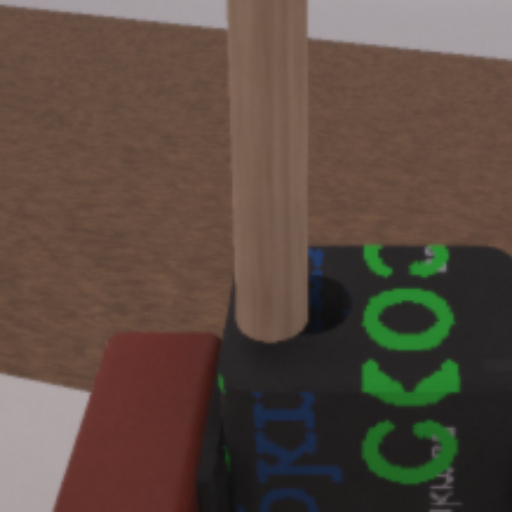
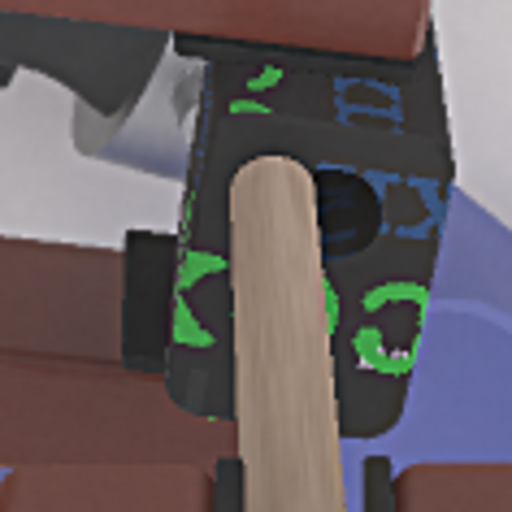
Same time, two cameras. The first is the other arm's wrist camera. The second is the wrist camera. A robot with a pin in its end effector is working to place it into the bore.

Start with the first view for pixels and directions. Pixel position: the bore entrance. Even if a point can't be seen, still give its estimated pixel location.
(309,303)
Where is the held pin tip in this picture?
(272,324)
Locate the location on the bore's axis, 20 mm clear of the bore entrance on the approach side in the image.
(304,132)
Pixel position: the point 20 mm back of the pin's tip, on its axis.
(269,138)
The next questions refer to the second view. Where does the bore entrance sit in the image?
(330,214)
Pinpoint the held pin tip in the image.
(271,186)
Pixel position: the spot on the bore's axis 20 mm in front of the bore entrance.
(336,366)
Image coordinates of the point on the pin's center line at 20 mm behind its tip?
(282,345)
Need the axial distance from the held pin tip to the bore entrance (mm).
2.3
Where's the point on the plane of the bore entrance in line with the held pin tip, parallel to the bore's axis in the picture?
(271,171)
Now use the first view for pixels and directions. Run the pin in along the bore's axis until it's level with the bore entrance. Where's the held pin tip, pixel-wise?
(273,343)
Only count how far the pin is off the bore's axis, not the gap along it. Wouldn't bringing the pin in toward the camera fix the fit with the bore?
No
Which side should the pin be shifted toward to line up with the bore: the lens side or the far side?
the far side
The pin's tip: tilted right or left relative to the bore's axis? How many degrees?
1° left
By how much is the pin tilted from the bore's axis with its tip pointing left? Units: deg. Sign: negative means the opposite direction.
1
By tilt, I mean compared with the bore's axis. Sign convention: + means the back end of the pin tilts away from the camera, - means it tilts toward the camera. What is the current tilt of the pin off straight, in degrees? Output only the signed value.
+3
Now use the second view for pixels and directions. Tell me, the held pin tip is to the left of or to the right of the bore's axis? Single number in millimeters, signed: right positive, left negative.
-4.7
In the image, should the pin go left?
No
